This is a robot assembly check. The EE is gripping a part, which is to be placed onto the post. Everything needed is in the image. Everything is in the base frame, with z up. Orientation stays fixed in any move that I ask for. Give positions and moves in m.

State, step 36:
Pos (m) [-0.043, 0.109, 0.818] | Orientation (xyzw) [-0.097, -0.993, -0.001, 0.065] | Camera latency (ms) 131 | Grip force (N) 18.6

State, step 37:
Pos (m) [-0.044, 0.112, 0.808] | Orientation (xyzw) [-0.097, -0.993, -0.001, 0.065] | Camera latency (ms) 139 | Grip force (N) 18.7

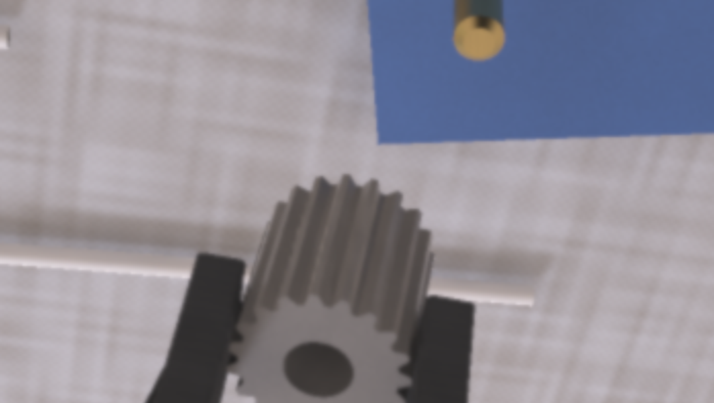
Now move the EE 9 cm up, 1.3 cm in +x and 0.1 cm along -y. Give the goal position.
[-0.031, 0.111, 0.898]
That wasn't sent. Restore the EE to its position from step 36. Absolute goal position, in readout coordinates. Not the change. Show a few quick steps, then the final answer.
Now at [-0.044, 0.112, 0.808]
Move by [0.001, -0.003, 0.010]
x: -0.044 + 0.001 = -0.043
y: 0.112 - 0.003 = 0.109
z: 0.808 + 0.010 = 0.818
Answer: [-0.043, 0.109, 0.818]
